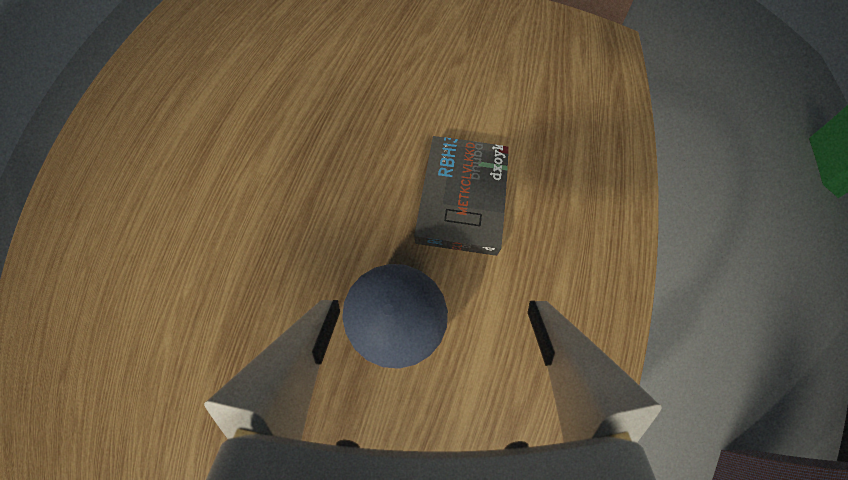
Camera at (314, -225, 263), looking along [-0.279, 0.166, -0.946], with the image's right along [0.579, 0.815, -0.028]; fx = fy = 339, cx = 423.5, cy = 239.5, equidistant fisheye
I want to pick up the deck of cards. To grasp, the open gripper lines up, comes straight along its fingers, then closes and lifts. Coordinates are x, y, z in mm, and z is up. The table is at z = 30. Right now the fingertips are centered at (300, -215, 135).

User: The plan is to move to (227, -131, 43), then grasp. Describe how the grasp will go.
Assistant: It's held firmly, and lifts cleanly.

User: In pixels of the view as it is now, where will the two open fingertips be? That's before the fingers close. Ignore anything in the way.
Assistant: (419, 176) and (515, 177)

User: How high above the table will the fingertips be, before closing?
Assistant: 13 mm
